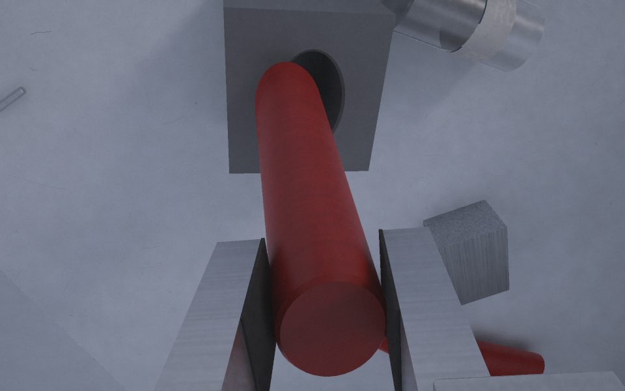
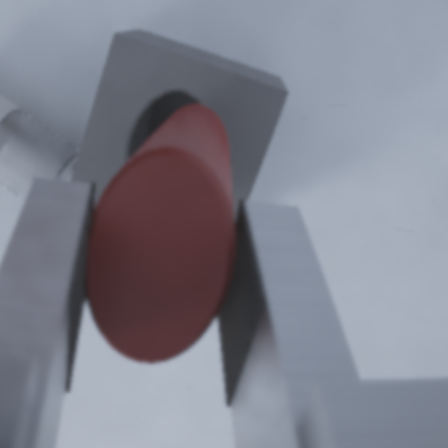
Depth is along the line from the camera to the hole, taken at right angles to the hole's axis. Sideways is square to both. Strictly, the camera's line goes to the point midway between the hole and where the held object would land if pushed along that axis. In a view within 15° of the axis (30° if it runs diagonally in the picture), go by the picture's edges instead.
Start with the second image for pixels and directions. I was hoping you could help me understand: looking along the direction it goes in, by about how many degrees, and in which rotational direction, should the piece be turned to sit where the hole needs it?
10° clockwise
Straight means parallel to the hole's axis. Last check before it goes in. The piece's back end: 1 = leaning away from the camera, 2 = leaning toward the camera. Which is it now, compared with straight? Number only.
2
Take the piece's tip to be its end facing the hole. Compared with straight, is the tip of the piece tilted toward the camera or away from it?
The tip is tilted 5° away from the camera.
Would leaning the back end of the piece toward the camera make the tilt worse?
Yes
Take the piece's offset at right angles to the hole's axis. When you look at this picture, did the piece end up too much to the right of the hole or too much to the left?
right
